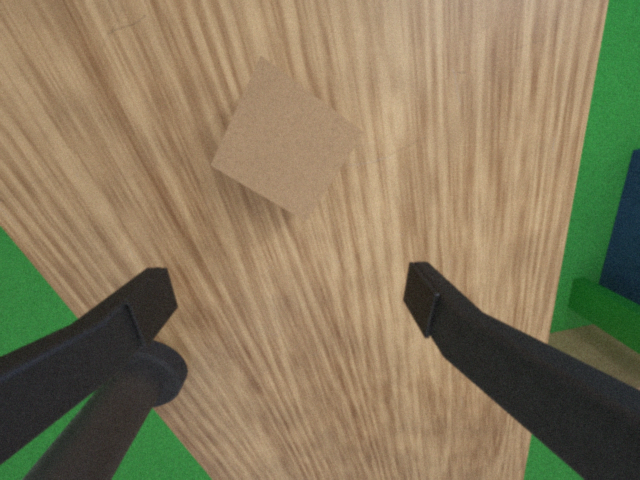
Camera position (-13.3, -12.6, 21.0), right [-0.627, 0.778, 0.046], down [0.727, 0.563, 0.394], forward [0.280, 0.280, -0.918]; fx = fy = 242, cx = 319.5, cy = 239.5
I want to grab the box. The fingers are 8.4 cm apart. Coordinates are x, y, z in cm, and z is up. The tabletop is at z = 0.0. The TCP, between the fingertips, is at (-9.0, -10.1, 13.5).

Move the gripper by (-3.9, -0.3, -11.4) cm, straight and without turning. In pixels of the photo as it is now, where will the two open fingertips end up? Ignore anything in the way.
(272, 161) and (384, 161)

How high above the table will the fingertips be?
2.2 cm

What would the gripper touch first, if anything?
The box
